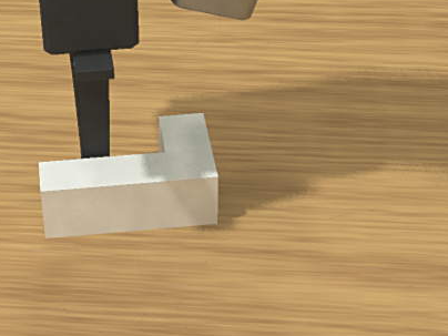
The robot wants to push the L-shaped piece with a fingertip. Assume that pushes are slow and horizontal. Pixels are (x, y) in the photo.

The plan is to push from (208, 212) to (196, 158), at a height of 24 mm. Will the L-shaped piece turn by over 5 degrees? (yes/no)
yes
